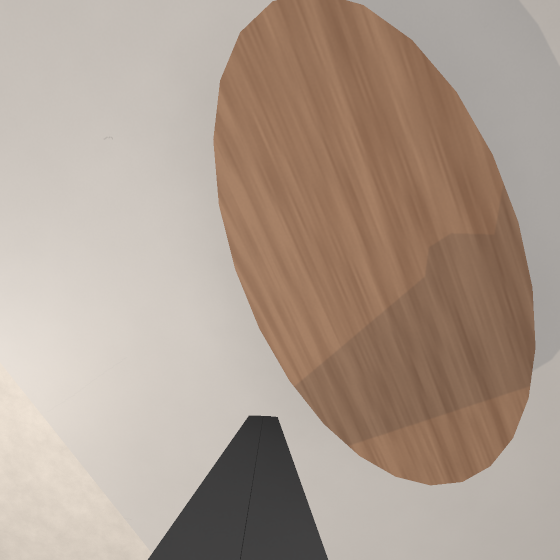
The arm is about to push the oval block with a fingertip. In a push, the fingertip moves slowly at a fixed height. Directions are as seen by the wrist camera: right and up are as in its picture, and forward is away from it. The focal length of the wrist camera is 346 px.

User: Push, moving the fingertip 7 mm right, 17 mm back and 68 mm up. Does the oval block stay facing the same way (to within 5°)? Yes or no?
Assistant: No

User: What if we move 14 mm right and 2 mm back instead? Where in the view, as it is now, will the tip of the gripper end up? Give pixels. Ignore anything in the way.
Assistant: [295, 425]
